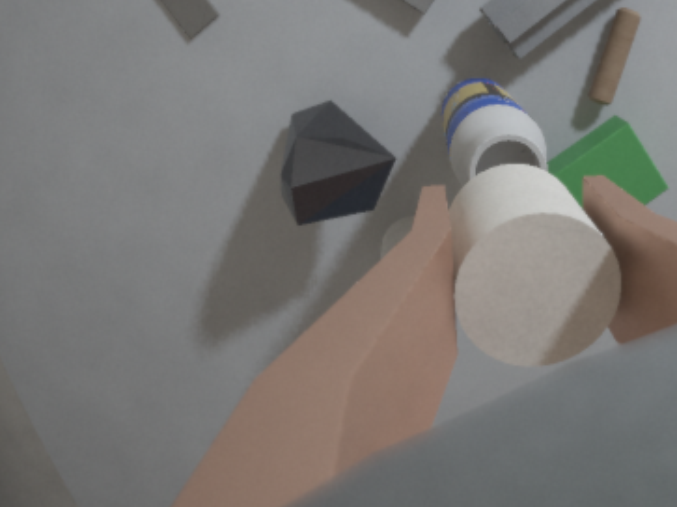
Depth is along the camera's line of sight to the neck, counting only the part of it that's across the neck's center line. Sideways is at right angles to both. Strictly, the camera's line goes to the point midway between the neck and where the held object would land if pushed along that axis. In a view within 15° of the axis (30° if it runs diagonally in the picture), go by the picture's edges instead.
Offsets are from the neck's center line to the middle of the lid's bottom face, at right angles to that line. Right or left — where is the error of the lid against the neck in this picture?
Left

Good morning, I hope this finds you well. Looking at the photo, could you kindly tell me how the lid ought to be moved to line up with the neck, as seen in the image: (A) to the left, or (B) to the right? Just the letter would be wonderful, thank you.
B
